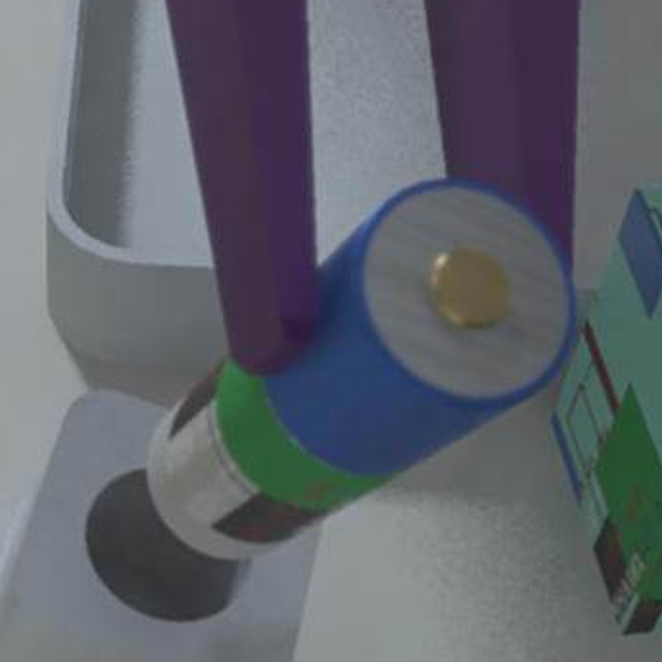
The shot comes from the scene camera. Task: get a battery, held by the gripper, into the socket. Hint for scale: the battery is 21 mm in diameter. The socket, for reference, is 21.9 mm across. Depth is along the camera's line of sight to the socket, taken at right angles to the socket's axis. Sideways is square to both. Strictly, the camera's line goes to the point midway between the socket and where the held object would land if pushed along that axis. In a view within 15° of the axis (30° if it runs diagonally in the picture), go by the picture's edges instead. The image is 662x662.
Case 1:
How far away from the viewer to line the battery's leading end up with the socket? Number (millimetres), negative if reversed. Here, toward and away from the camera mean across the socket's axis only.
-3.8
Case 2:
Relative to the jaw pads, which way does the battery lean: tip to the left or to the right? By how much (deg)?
right, 1°
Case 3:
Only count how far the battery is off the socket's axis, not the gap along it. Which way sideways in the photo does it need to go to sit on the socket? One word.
left
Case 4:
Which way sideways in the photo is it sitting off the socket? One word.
right
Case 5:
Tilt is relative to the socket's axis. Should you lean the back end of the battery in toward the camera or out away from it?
away
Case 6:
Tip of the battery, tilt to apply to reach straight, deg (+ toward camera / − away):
15°
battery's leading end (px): [230, 474]
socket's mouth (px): [169, 542]
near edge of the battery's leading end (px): [186, 544]
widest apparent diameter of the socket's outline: 174 px
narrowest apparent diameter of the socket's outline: 147 px
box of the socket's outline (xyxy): [85, 467, 251, 622]
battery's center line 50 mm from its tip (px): [381, 356]
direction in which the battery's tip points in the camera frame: [-0.26, 0.32, 0.91]
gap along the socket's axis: 14.2 mm
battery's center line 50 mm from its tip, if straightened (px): [375, 223]
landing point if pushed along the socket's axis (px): [197, 529]
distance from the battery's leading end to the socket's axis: 4.4 mm
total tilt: 17°
